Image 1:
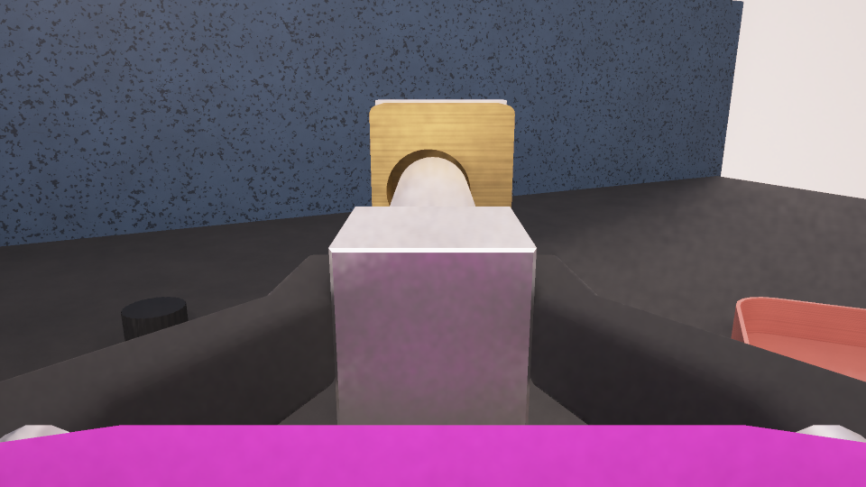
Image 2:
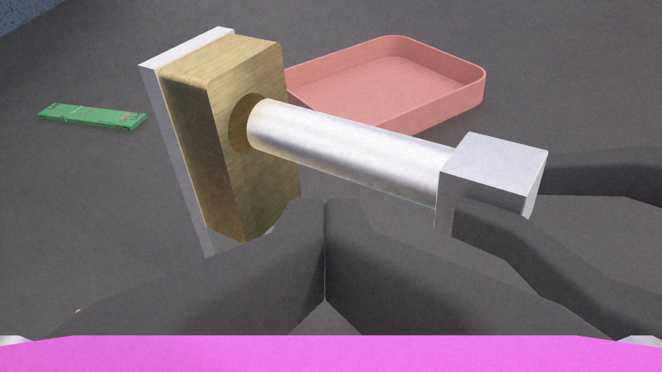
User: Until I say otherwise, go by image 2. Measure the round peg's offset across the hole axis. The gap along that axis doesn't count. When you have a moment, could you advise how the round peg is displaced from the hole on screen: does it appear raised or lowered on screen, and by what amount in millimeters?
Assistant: Raised, 2 mm
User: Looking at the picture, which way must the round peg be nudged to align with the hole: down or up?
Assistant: Down
